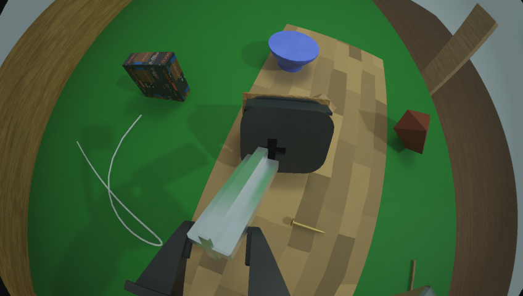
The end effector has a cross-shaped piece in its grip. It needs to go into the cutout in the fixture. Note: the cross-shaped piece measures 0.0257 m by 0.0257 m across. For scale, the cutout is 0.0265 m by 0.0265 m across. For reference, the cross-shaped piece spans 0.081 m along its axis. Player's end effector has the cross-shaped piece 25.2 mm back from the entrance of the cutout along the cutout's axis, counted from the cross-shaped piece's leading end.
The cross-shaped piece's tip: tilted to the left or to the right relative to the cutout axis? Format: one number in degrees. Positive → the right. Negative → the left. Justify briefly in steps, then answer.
Tip at [263, 160]
50 mm back along its center line: [234, 206]
If it were straight, that would be at [261, 213]
The difference has a component of 27.3 px to the left
At about 1.69 px/mm, that's 27.3 / 1.69 = 16.2 mm
Its rear end leans asin(16.2 / 50) = 19° that way, so its tip points to the right
Final answer: 19

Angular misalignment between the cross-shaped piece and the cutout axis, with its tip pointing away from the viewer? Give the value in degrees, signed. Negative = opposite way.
3

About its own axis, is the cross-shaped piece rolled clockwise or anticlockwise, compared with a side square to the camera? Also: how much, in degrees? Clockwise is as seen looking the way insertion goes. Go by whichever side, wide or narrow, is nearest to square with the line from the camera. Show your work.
Across its tip, its midline runs from [249, 157] to [277, 164]
Square to the camera, that would run from [250, 152] to [275, 168]
So it's rolled about 23° anticlockwise
Final answer: 23° anticlockwise

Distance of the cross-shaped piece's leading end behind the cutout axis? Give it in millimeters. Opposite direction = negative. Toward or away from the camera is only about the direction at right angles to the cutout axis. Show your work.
Tip at [263, 160], cutout at [271, 150]
Gap along the axis ≈ 25.2 mm
Pushed straight in, it lands at [263, 143]
Its miss has a component of 7.8 px toward the viewer
Scale that way ≈ 0.9 px/mm
Offset = 7.8 / 0.9 = 8.7 mm
Final answer: -8.7

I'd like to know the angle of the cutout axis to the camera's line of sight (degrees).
36

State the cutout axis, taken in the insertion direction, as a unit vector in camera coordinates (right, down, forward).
[0.01, -0.56, 0.83]

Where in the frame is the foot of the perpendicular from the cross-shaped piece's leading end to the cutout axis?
[272, 168]
